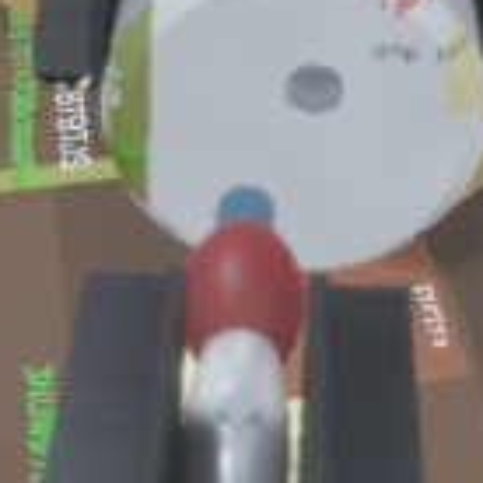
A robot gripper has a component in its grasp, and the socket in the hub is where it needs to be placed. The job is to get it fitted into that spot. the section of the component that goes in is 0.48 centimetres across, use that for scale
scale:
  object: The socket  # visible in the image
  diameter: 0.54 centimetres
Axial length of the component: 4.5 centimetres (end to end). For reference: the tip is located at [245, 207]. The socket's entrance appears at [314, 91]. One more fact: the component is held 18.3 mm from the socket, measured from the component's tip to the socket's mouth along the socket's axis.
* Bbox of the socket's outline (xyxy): [284, 65, 343, 116]
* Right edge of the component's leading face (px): [275, 208]
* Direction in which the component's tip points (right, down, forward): [0.00, -0.45, 0.89]
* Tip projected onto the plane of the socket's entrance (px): [253, 84]
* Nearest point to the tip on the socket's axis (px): [314, 215]
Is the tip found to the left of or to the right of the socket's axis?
Left
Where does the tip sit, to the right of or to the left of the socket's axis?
Left
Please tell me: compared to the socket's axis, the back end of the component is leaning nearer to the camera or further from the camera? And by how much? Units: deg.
3° further
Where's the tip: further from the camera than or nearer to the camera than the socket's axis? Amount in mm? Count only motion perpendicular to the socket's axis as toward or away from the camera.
0.6 mm nearer
